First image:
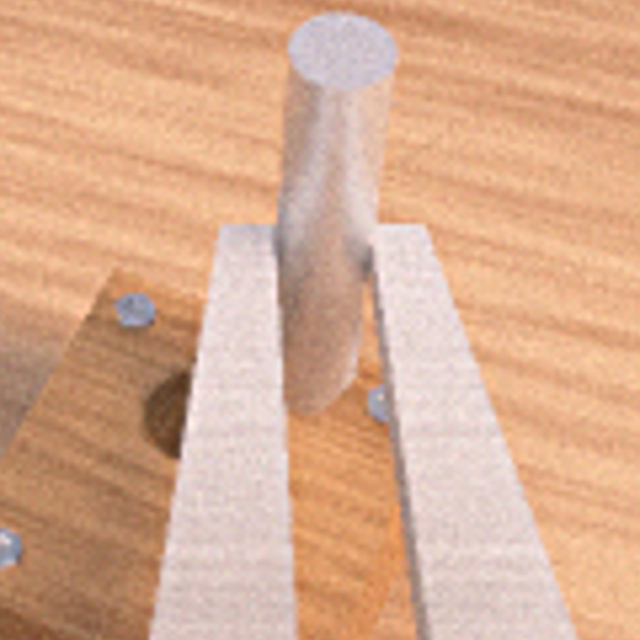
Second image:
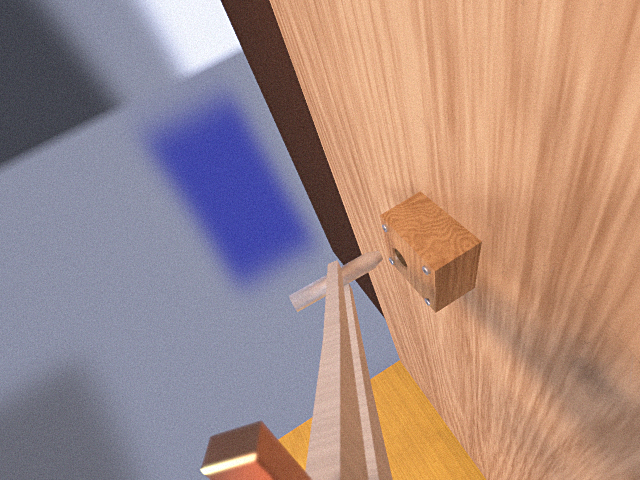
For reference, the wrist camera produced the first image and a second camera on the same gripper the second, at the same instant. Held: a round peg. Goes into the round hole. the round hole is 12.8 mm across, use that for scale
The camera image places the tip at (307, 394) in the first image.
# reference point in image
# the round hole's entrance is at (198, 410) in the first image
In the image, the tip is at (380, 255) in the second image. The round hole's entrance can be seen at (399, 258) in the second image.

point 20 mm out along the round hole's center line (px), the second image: (371, 276)
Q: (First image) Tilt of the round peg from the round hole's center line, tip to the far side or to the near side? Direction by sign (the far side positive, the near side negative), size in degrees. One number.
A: -2
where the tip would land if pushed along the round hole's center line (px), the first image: (303, 447)
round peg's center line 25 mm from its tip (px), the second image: (340, 277)
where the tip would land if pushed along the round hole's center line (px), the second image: (397, 244)
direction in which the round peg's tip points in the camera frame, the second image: [0.87, -0.48, 0.08]
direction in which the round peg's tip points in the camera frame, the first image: [-0.02, 0.71, 0.71]
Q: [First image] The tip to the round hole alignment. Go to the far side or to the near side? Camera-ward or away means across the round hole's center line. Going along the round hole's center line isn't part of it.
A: far side
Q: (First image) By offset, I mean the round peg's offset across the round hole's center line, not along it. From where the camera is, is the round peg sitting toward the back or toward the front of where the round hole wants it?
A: front
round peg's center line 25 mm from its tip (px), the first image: (322, 254)
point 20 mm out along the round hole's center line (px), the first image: (197, 312)
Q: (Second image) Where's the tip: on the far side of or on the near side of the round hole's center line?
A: near side
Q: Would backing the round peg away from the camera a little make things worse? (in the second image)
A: No
